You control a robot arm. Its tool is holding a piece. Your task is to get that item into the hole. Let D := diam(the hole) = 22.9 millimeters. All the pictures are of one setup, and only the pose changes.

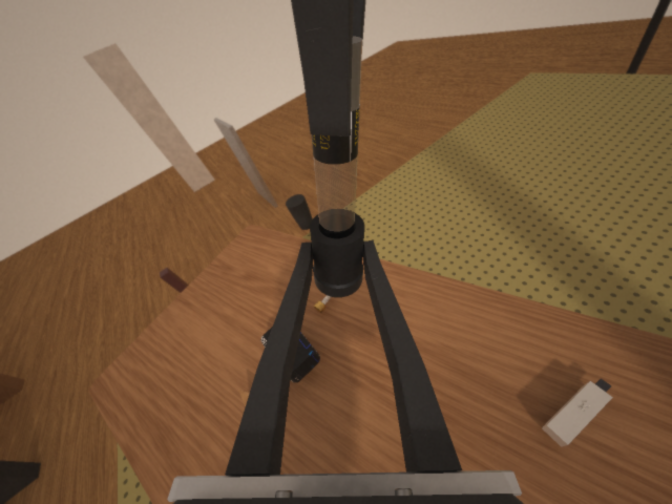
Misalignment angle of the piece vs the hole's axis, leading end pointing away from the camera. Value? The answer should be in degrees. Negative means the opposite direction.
0
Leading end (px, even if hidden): [337, 220]

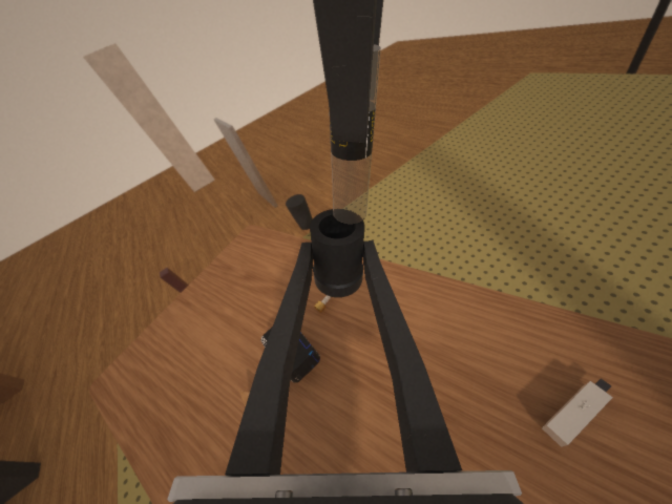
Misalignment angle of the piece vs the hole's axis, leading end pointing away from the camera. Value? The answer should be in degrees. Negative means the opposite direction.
0
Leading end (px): [349, 214]

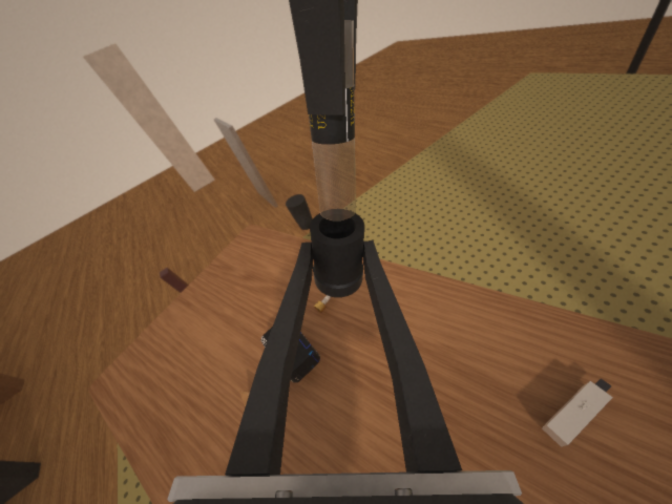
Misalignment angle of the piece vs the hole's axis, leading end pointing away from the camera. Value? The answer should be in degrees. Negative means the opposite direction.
-9
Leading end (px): [337, 212]
